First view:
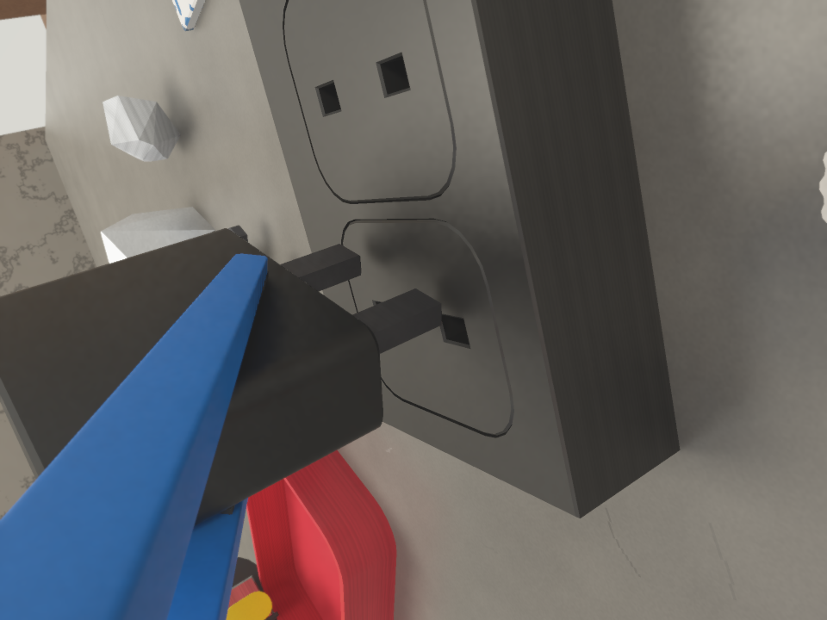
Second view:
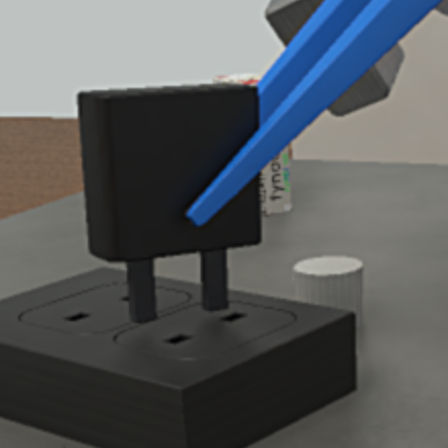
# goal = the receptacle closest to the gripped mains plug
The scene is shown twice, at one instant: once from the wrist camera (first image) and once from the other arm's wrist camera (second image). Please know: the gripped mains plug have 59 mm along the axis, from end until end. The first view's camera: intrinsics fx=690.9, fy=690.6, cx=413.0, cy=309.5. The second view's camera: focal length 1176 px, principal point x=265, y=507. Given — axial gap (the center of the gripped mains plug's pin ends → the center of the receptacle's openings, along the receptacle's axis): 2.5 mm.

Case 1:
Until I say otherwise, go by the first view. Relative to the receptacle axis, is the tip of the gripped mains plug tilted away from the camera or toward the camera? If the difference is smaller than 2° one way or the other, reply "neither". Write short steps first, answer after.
If it were straight, the gripped mains plug would be seen about 63° from end-on
It's seen about 59° from end-on
Its rear end leans 63 - 59 = 4° toward the camera, so its tip points away from the camera
Final answer: Away
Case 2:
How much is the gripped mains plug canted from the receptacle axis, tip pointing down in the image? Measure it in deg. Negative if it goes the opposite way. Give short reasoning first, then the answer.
Tip at x=389, y=280
50 mm back along its center line: x=86, y=402
If it were straight, that would be at x=82, y=398
The difference has a component of 5.9 px down in the image
At about 7.49 px/mm, that's 5.9 / 7.49 = 0.8 mm
Its rear end leans asin(0.8 / 50) = 1° that way, so its tip points up in the image
Final answer: -1
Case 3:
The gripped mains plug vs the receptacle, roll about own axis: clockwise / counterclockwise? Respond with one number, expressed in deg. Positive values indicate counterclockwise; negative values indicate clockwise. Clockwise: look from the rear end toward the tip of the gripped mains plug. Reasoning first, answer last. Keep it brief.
Across its tip, its midline runs from x=388, y=270 to x=389, y=290
Matched to the receptacle, that would run from x=386, y=269 to x=391, y=291
So it's rolled about 19° clockwise
Final answer: -19
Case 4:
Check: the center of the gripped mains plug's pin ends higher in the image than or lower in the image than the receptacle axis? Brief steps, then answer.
Tip at x=389, y=280, receptacle at x=416, y=322
Gap along the axis ≈ 2.5 mm
Pushed straight in, it lands at x=401, y=275
Its miss has a component of 48.6 px up in the image
Scale that way ≈ 5.8 px/mm
Offset = 48.6 / 5.8 = 8.4 mm
Final answer: Higher
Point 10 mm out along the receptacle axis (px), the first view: x=367, y=342
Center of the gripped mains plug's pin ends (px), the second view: x=180, y=315
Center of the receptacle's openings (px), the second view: x=206, y=327
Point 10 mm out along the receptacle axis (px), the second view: x=203, y=291
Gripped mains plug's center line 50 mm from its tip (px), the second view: x=170, y=124
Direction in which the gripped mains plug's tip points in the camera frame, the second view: [0.02, 0.92, 0.40]
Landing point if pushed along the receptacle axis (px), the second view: x=180, y=324
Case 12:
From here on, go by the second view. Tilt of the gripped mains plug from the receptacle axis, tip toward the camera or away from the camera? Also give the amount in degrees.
Toward, 3°
